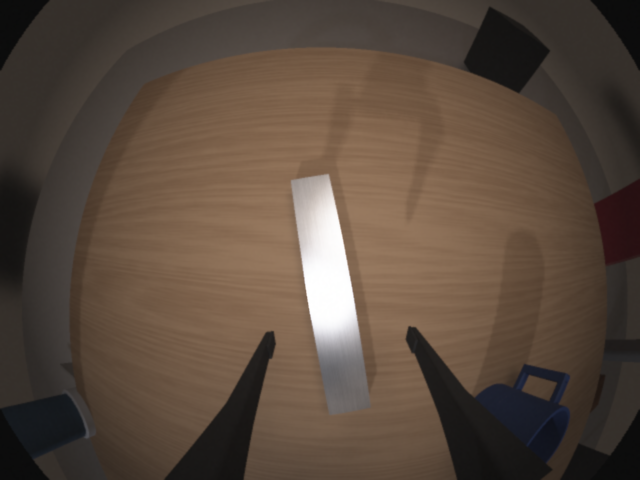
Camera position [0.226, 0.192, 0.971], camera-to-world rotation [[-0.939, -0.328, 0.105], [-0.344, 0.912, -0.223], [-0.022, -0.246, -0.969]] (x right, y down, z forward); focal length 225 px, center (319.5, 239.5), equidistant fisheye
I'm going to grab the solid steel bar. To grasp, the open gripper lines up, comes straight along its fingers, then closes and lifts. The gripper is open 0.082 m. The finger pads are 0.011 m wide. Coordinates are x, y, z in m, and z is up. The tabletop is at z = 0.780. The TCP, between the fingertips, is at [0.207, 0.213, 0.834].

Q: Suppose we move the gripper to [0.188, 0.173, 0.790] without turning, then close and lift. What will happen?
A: A finger hits the solid steel bar on the way in.

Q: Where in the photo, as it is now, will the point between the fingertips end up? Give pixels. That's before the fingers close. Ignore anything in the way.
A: [376, 288]

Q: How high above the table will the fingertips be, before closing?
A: 0.010 m

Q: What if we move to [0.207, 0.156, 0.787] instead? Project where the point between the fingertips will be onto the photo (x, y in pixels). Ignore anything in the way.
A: [360, 262]

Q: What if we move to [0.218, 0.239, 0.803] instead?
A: [313, 357]

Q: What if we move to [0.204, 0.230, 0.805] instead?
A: [334, 352]

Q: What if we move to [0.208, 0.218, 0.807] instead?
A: [335, 337]

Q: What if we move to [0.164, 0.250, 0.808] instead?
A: [376, 390]

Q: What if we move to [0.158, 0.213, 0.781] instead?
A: [391, 342]

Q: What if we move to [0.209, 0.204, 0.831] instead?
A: [343, 322]
